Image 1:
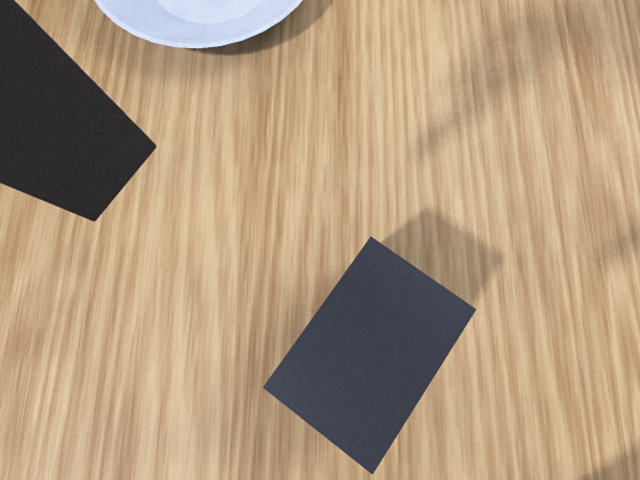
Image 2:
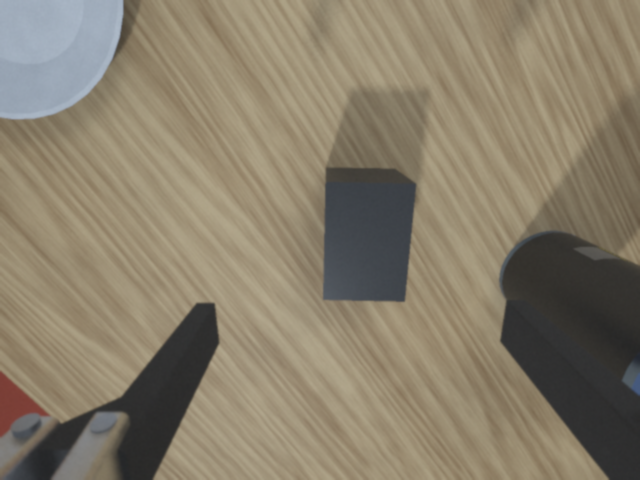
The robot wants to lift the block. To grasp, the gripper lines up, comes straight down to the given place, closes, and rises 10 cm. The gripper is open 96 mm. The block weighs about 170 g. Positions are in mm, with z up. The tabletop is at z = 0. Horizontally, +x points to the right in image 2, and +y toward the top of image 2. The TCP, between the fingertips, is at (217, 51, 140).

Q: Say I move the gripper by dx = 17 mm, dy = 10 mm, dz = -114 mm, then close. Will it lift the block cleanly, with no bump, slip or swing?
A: Yes
